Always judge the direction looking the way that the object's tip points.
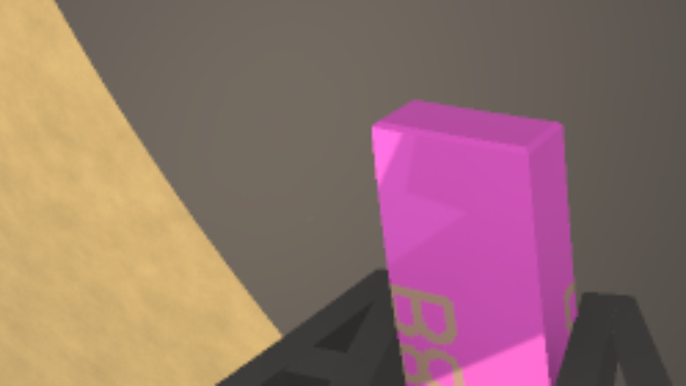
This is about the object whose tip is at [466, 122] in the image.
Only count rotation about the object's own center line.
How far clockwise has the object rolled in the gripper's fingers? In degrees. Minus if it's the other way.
-10
